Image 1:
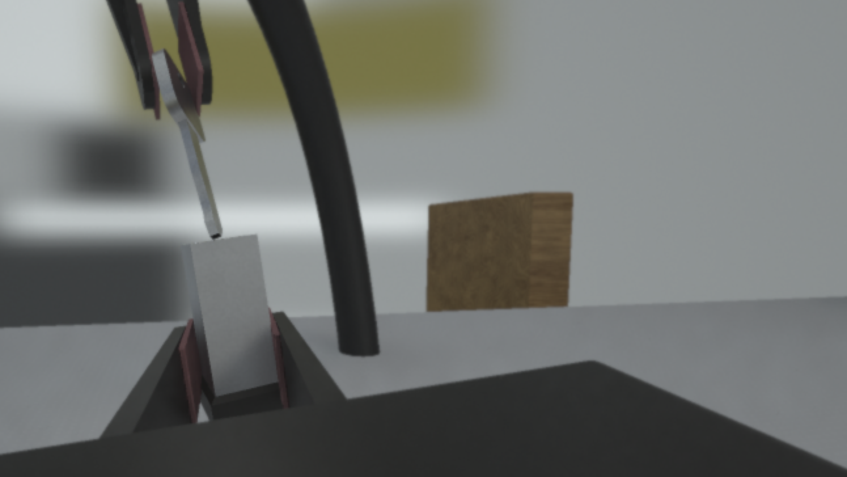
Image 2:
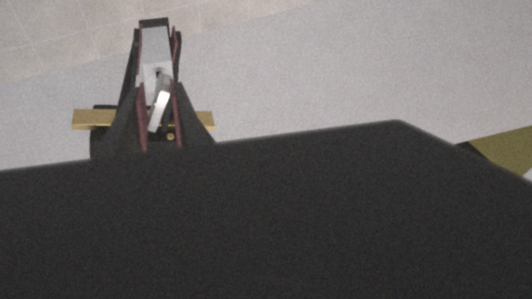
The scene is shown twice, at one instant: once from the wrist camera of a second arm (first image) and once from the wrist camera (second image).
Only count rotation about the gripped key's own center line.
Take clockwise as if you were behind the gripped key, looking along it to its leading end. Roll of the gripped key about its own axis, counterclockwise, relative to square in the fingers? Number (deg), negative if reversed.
-26

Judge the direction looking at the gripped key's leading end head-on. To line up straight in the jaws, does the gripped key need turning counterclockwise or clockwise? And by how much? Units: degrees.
26 deg clockwise

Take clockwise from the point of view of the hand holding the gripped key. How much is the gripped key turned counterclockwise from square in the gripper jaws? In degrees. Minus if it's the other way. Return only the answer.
-26
